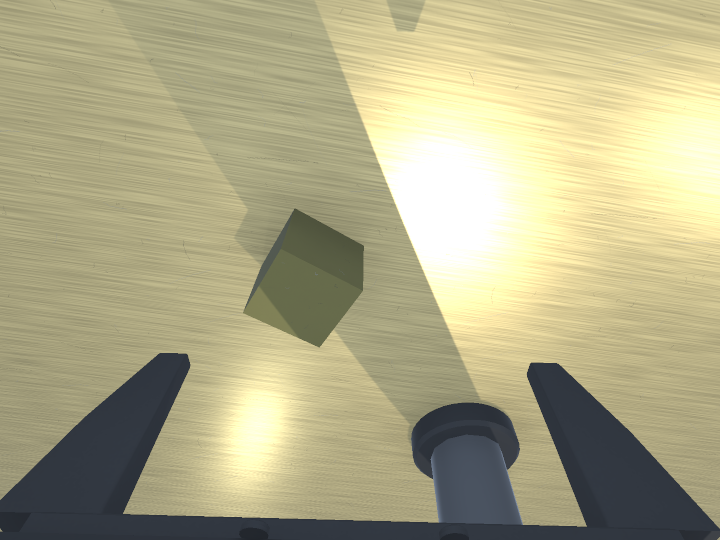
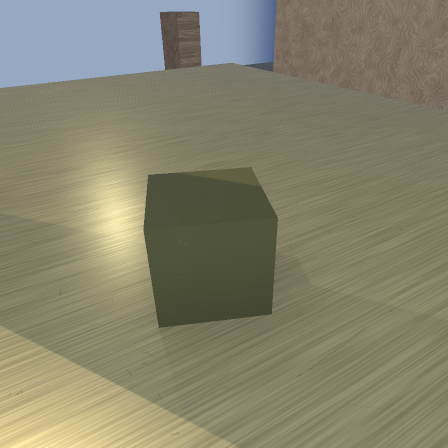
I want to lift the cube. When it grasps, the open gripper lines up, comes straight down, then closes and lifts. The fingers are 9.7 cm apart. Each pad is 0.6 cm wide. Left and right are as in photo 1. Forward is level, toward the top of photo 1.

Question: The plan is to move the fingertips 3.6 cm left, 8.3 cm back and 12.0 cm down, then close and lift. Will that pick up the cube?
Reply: No.
